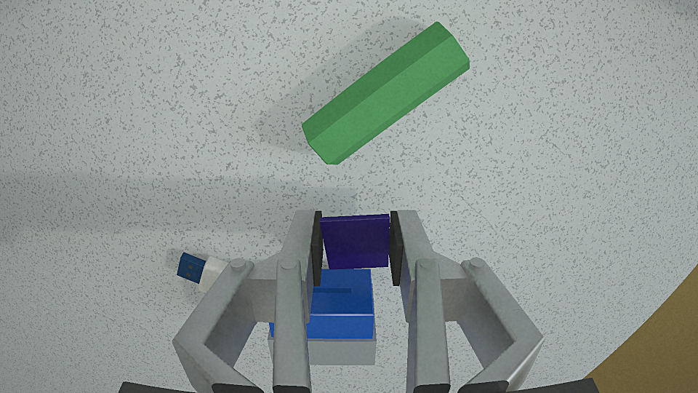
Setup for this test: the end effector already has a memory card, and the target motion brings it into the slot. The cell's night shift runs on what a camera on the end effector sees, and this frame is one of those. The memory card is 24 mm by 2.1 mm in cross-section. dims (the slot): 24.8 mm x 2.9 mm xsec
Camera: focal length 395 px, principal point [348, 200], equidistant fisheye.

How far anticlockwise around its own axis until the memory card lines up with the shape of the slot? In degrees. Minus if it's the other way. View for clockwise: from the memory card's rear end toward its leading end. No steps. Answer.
0
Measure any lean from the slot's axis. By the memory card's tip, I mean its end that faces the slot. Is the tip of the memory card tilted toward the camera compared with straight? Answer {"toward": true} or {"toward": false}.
{"toward": false}
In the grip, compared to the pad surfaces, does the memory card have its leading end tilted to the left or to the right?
right
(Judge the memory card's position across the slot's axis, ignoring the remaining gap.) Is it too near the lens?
No
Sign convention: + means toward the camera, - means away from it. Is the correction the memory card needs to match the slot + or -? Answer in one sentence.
The correction is +.
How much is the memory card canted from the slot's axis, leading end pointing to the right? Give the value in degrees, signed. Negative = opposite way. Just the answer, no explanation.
4
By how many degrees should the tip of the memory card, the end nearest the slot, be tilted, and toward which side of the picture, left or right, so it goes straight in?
4° to the left
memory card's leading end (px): [358, 266]
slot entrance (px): [320, 290]
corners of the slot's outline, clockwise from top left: [290, 287], [351, 288], [351, 292], [289, 292]
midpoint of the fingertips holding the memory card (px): [356, 230]
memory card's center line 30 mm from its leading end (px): [354, 221]
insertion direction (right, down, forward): [0.00, 0.87, 0.48]
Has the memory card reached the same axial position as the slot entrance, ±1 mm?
no
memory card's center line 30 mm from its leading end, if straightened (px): [359, 202]
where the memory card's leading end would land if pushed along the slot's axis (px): [358, 280]
